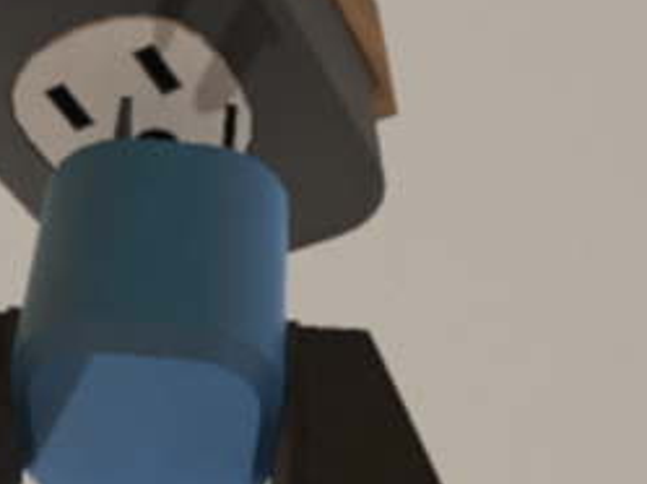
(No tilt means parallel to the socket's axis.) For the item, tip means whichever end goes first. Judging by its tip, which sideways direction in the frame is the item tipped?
Right
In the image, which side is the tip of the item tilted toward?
Right
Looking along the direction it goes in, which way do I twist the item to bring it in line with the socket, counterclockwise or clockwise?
Twist it 30° counterclockwise.
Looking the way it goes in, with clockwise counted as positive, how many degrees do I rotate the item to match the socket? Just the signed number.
-30
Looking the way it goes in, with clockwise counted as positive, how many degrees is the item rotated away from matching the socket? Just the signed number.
+30
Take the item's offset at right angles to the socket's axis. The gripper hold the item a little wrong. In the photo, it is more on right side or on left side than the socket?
Right side
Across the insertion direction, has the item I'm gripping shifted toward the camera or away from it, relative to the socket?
It has shifted away from the camera.
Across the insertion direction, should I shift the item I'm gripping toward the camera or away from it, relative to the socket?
I should shift it toward the camera.
